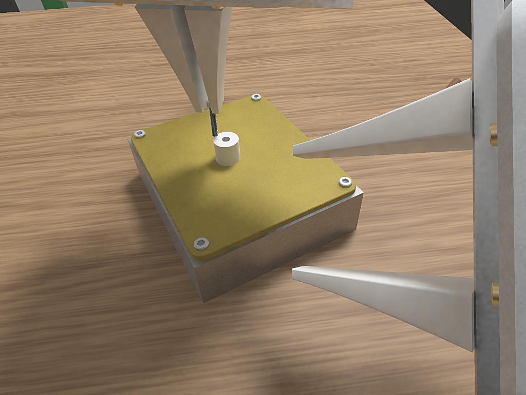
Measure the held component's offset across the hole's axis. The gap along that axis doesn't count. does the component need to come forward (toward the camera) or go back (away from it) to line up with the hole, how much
forward, 2.4 mm

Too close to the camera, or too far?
Too far.

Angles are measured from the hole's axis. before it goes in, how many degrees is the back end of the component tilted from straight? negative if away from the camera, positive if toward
-6°

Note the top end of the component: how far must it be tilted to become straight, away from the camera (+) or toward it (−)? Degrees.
-6°

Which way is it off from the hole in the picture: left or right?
Left
